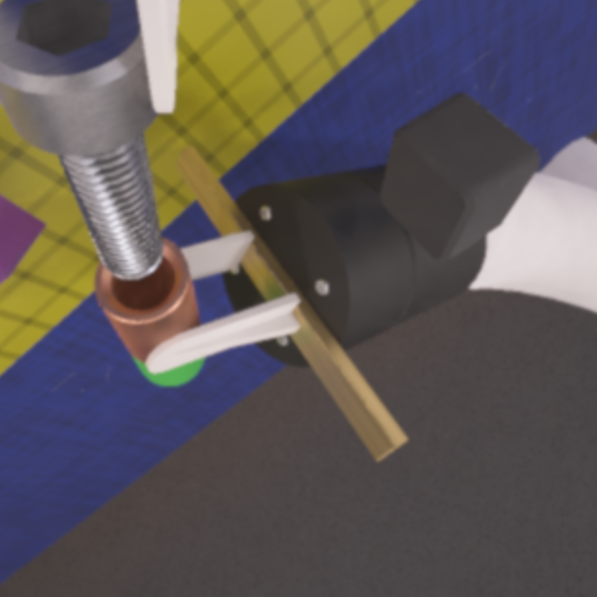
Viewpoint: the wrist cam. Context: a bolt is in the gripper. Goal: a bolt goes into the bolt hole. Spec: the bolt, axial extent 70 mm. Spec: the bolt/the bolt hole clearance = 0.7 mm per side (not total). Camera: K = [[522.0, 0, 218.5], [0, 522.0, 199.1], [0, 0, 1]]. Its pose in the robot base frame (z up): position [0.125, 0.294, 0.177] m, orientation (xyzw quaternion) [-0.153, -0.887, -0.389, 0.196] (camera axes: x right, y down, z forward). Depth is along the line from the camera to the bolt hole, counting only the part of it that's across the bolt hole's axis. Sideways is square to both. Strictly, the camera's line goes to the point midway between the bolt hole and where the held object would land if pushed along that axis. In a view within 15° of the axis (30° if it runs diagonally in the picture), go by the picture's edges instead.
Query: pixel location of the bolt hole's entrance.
(141, 276)

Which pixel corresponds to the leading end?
(132, 251)

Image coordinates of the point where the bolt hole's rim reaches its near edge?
(152, 304)

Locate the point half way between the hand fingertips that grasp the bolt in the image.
(83, 91)

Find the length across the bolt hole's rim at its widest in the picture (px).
67

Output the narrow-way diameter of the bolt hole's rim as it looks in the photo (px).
59

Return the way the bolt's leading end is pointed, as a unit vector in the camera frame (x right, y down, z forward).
[0.00, 0.54, 0.84]

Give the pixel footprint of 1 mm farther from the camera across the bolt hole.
3.4

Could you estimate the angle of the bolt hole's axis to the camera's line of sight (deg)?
26.9

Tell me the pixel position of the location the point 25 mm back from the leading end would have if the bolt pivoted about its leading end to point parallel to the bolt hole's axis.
(111, 197)

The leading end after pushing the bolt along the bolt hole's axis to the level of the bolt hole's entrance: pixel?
(139, 269)

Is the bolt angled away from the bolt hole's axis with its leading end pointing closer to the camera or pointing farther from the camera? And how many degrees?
1.2° farther

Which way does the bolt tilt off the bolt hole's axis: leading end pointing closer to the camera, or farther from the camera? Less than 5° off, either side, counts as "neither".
neither

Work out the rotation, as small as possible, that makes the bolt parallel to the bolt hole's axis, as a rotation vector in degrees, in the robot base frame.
[1, 0, 2]

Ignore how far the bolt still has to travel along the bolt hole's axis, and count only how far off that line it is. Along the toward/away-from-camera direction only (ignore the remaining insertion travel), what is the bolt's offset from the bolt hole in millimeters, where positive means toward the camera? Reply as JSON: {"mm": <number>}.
{"mm": -2}

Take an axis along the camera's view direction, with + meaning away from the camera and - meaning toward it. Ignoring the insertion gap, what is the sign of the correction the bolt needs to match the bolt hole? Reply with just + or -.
-

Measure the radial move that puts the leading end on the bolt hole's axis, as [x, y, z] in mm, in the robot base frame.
[0.4, 0.3, 2.0]

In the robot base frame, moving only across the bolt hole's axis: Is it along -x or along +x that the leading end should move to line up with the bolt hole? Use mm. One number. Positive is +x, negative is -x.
0

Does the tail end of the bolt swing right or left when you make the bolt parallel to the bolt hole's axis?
left

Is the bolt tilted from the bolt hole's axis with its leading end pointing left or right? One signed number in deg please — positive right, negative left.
-2.5
